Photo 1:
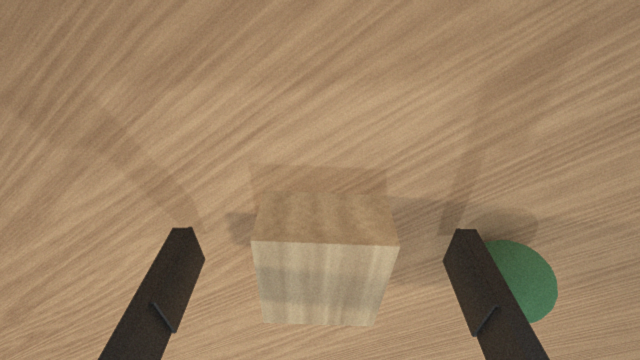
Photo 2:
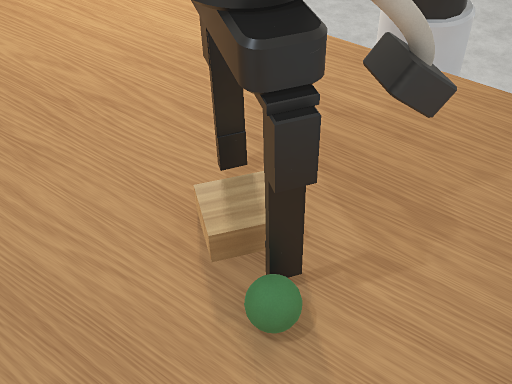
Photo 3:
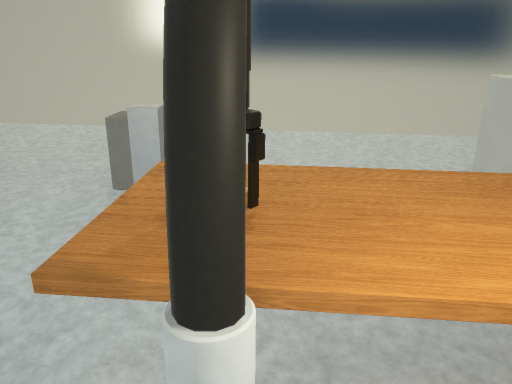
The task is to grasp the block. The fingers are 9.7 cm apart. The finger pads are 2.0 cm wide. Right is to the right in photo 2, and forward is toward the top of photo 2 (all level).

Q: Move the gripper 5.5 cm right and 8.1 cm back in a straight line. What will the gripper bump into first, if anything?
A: The ball
